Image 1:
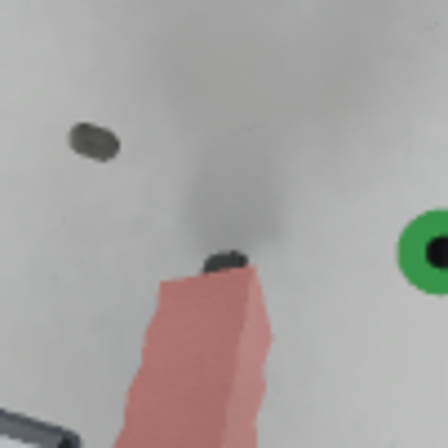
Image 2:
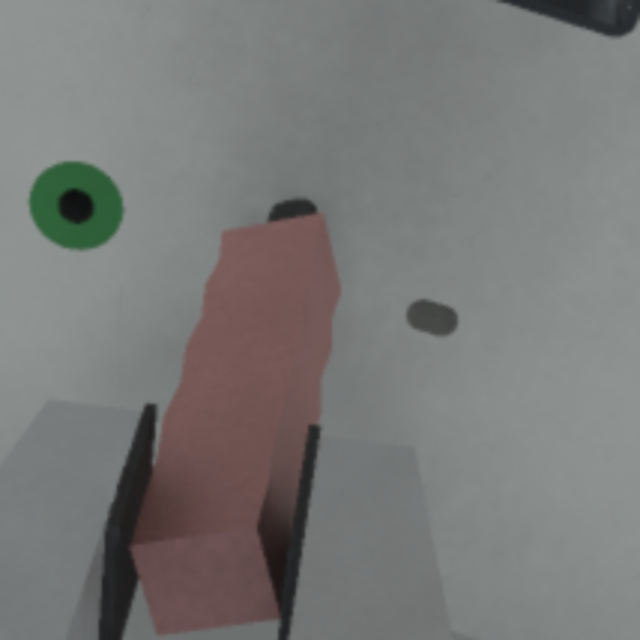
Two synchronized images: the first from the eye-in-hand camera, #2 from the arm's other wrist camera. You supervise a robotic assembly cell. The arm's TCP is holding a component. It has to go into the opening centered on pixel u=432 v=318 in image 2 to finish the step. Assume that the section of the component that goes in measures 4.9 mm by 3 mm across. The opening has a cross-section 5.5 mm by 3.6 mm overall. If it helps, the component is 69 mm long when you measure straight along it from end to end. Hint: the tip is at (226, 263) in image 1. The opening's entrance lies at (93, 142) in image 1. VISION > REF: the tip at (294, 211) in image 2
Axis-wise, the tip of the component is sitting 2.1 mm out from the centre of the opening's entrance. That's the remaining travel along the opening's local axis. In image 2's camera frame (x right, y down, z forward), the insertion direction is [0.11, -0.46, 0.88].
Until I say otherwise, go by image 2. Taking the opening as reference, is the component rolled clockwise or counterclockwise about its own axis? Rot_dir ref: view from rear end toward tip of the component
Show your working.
Across its tip, its midline runs from (275, 214) to (313, 207)
Matched to the opening, that would run from (275, 205) to (313, 216)
So it's rolled about 30° counterclockwise
Answer: Counterclockwise
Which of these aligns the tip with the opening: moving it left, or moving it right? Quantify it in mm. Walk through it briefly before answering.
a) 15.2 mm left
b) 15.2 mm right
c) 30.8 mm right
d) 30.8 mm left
Tip at (294, 211), opening at (432, 318)
Gap along the axis ≈ 2.1 mm
Pushed straight in, it lands at (296, 203)
Its miss has a component of 149.7 px left
Scale that way ≈ 9.88 px/mm
Offset = 149.7 / 9.88 = 15.2 mm
Answer: b
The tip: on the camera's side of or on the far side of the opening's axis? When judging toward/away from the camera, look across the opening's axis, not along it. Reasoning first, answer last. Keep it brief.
Image 2: tip at (294, 211), opening at (432, 318)
Image 1: tip at (226, 263), opening at (93, 142)
Let g be the gap along the axis, d the offset away from image 2's camera, and s the offset to the right in image 2
s ≈ -15.2 mm
In image 2 it looks -10.0 mm out along the axis: 0.43 g + 0.9 d + 0.08 s = -10.0
In image 1 it looks 5.0 mm out along the axis: 0.33 g - 0.88 d + 0.34 s = 5.0
Solving: g = 2.1 mm, d = -10.8 mm
Answer: Camera's side
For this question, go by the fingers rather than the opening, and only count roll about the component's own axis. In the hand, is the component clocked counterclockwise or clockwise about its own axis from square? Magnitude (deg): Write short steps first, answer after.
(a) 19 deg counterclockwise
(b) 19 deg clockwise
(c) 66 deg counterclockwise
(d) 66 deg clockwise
Across its tip, its midline runs from (275, 214) to (313, 207)
Square in the fingers, that would run from (274, 208) to (313, 213)
So it's rolled about 19° counterclockwise
Answer: a
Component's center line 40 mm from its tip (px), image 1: (189, 434)
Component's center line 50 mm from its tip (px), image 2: (236, 451)
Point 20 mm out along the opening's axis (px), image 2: (427, 409)
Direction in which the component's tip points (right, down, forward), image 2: [0.11, -0.45, 0.88]
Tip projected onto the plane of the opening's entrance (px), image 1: (228, 256)
